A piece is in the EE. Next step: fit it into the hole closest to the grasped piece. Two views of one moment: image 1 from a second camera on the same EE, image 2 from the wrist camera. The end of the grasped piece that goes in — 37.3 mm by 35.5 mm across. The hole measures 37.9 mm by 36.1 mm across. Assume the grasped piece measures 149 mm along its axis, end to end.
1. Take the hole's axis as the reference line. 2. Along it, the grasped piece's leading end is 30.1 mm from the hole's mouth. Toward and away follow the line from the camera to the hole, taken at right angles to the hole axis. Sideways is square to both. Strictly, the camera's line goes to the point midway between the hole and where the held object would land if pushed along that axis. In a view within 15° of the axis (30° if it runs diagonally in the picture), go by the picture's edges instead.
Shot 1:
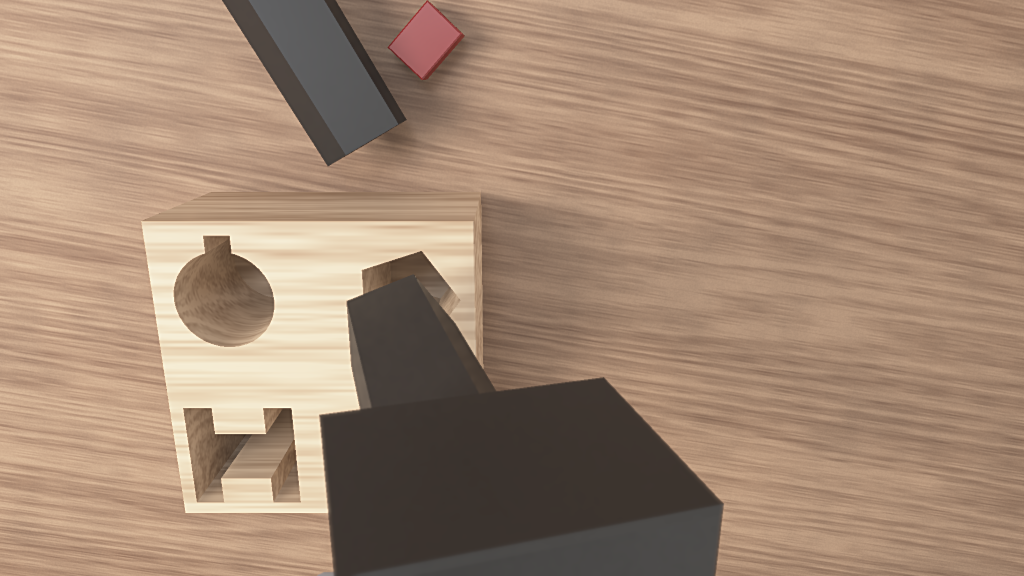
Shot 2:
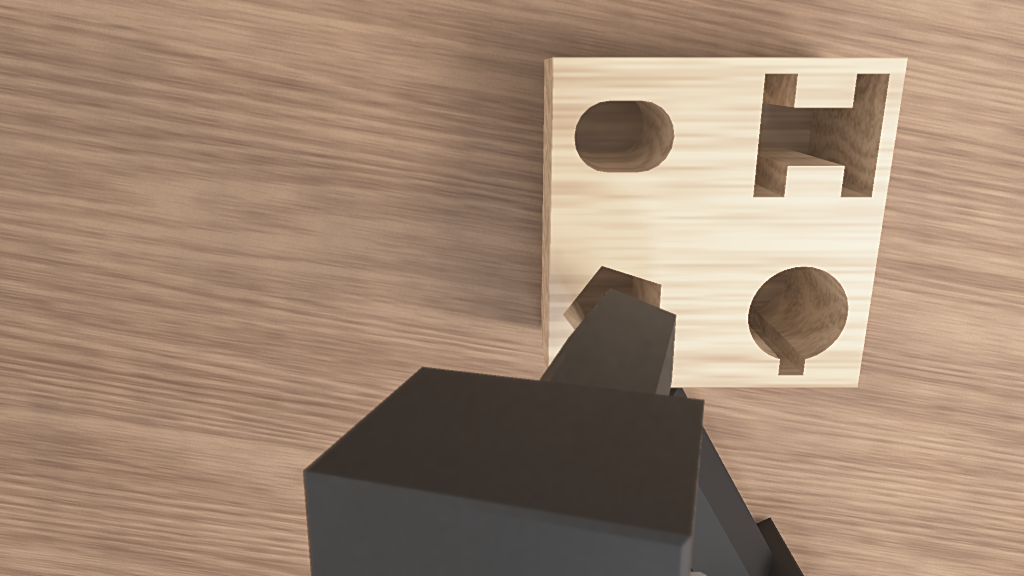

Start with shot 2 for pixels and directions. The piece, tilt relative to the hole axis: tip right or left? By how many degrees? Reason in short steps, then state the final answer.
Tip at (625,343)
50 mm back along its center line: (599,402)
If it were straight, that would be at (653,411)
The difference has a component of 46.4 px left
At about 3.74 px/mm, that's 46.4 / 3.74 = 12.4 mm
Its rear end leans asin(12.4 / 50) = 14° that way, so its tip points right
So: 14° right

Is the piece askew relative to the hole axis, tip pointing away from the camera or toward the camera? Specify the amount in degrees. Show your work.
Tip at (625,343)
50 mm back along its center line: (599,402)
If it were straight, that would be at (653,411)
The difference has a component of 24.3 px toward the camera
At about 3.37 px/mm, that's 24.3 / 3.37 = 7.2 mm
Its rear end leans asin(7.2 / 50) = 8° that way, so its tip points away from the camera
So: 8° away
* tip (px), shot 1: (397,329)
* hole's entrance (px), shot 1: (406,300)
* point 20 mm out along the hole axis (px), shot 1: (398,318)
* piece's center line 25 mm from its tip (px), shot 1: (409,359)
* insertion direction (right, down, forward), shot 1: [0.00, -0.29, 0.96]
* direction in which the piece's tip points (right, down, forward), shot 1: [-0.29, -0.31, 0.91]
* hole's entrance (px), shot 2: (616,314)
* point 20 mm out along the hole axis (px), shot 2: (624,333)
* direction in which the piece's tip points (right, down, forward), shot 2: [0.29, -0.25, 0.93]
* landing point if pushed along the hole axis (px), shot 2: (613,313)
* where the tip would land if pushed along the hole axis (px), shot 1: (409,301)
